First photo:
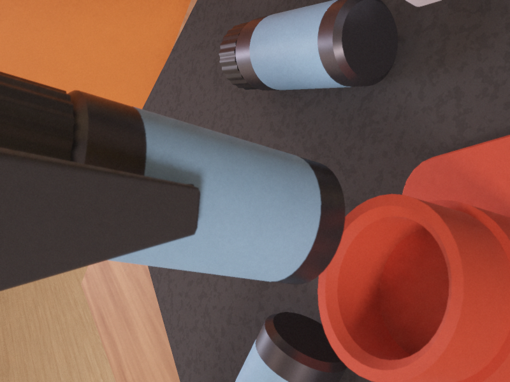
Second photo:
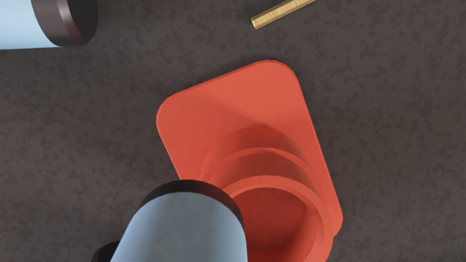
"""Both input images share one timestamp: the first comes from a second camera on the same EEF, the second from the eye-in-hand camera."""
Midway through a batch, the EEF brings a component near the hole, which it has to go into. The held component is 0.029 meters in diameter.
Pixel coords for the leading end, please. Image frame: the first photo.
(307, 223)

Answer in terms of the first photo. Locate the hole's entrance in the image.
(381, 285)

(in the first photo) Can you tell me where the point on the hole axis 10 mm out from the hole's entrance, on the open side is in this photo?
(348, 280)

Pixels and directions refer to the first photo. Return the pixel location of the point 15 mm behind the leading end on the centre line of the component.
(255, 212)

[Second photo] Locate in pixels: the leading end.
(189, 226)

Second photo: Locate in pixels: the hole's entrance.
(265, 238)

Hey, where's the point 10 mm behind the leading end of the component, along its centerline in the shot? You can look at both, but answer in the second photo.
(185, 249)

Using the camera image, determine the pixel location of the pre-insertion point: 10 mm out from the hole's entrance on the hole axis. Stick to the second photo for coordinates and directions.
(268, 260)

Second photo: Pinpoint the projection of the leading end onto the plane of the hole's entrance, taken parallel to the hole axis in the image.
(192, 214)

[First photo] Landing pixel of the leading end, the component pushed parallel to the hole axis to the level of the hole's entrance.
(327, 227)

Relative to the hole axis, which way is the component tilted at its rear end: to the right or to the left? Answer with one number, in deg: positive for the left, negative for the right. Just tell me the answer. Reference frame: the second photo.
0

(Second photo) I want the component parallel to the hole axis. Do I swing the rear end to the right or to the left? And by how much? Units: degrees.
0°

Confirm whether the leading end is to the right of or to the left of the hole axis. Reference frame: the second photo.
left

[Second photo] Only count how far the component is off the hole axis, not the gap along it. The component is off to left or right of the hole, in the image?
Left

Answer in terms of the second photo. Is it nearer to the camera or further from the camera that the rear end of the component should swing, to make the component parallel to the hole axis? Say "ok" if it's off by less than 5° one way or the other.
ok

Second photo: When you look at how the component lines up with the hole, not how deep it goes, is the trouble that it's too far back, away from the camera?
No

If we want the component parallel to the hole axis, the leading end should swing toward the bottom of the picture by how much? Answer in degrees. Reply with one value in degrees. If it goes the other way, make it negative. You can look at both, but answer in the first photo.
0
